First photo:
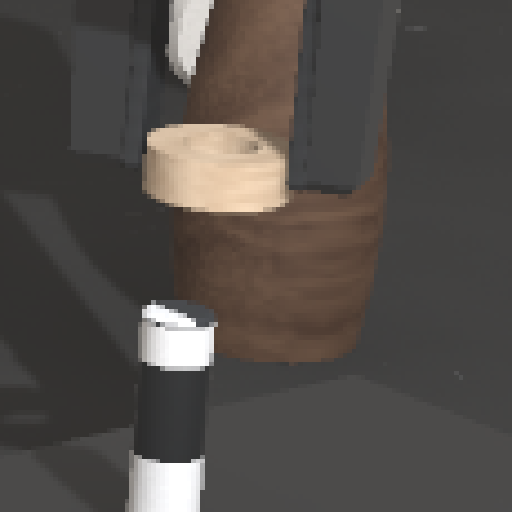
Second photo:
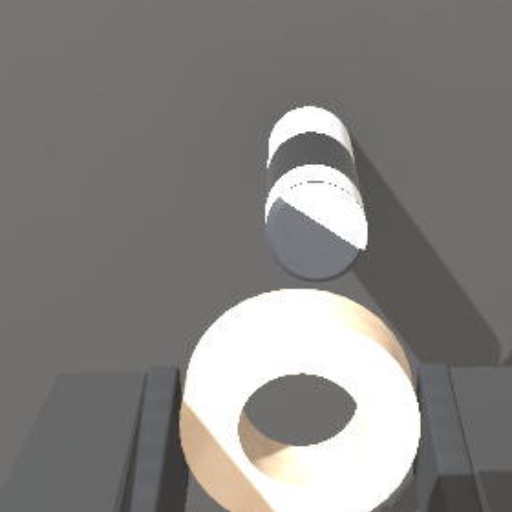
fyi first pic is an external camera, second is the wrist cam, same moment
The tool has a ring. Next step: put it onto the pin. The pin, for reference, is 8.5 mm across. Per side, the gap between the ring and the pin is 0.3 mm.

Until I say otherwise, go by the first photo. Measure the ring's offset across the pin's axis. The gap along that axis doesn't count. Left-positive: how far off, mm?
-3.3 mm
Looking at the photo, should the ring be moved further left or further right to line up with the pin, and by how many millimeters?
Further left, 3.3 mm
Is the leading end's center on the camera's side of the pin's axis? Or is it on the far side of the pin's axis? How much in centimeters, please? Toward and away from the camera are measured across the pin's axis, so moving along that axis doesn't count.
far side, 0.80 cm
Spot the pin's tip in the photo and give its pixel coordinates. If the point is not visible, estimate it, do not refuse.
(179, 309)
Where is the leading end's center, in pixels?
(217, 193)
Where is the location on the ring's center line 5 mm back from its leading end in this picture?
(220, 152)
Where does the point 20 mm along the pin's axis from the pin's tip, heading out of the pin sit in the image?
(192, 144)
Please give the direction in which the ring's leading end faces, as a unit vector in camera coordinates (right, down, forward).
[-0.07, 0.94, 0.33]
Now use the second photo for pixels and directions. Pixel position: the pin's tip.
(316, 235)
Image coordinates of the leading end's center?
(300, 394)
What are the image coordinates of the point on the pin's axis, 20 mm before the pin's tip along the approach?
(323, 331)
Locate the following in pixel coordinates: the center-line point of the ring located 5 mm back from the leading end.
(300, 424)
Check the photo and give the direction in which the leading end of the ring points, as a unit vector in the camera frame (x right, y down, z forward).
[-0.09, -0.52, 0.85]
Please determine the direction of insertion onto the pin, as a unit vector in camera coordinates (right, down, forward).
[-0.09, -0.52, 0.85]
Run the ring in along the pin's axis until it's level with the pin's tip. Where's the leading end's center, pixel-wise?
(298, 332)
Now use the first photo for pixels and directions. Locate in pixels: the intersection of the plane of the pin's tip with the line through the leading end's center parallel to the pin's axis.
(209, 291)
